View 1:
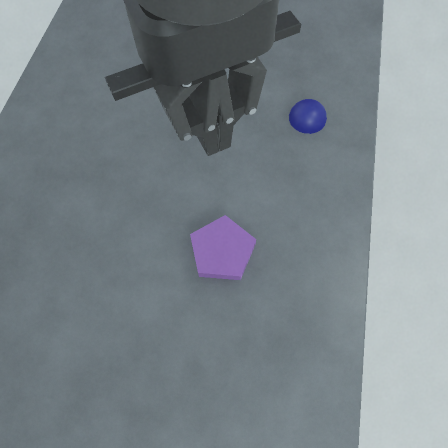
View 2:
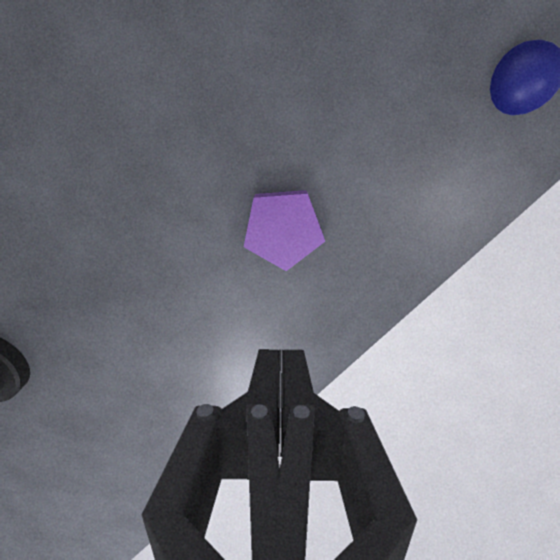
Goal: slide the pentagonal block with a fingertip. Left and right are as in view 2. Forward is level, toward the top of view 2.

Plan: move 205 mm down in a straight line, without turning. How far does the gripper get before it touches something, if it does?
About 191 mm
